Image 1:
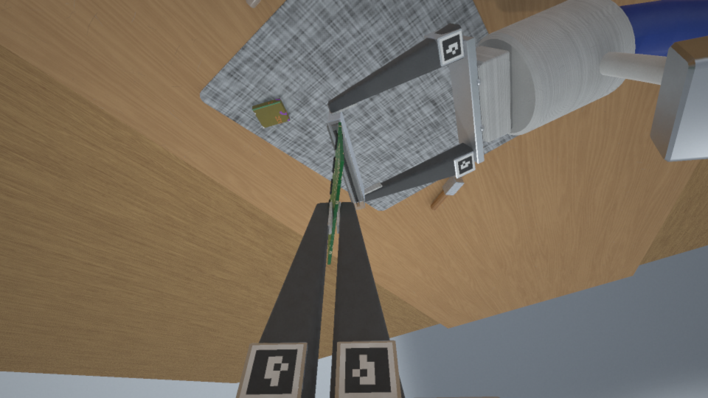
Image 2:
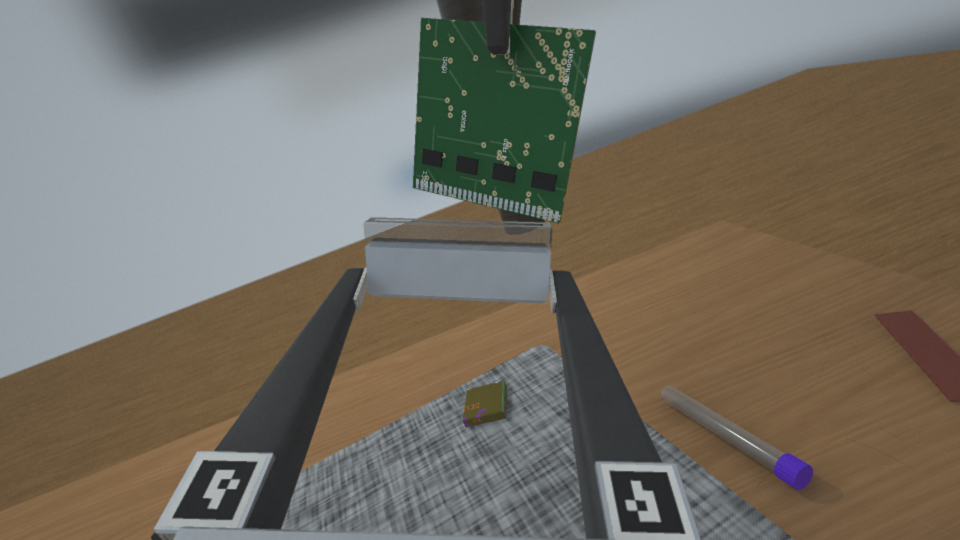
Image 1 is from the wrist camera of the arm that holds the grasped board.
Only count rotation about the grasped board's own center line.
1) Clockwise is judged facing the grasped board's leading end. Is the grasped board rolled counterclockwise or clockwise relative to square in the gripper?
counterclockwise
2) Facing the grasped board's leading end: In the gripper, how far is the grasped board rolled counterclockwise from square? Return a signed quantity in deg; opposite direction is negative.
+10
